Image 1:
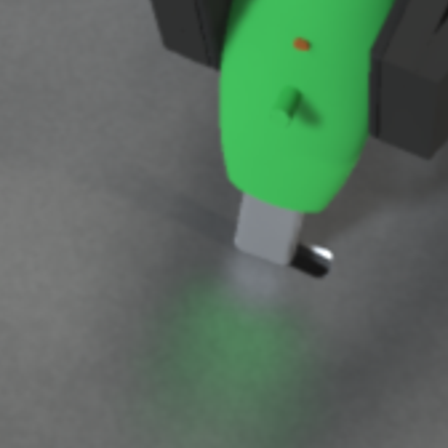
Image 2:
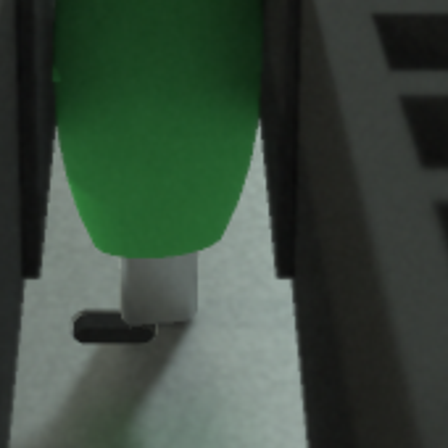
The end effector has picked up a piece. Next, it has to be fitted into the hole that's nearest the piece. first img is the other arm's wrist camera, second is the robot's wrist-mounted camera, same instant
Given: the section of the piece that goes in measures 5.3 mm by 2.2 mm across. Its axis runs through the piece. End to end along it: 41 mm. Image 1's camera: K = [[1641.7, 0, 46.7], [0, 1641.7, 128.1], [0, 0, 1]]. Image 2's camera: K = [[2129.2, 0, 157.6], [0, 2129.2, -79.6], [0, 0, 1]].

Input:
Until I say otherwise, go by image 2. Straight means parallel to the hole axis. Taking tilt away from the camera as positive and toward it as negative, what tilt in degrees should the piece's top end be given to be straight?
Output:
+4°
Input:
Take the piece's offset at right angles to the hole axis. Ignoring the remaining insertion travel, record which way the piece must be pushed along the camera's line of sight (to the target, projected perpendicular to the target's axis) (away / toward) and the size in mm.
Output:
Toward, 1.0 mm
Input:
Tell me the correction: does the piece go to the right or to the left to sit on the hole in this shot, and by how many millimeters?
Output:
To the left, 3.1 millimeters
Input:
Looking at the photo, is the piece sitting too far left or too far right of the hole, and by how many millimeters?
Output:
Too far right, 3.1 mm
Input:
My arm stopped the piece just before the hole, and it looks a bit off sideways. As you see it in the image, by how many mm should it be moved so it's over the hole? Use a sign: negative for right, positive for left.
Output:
+3.1 mm
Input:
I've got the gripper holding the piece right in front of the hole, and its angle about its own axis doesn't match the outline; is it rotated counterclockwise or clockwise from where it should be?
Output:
It's rotated 6° counterclockwise from where it should be.
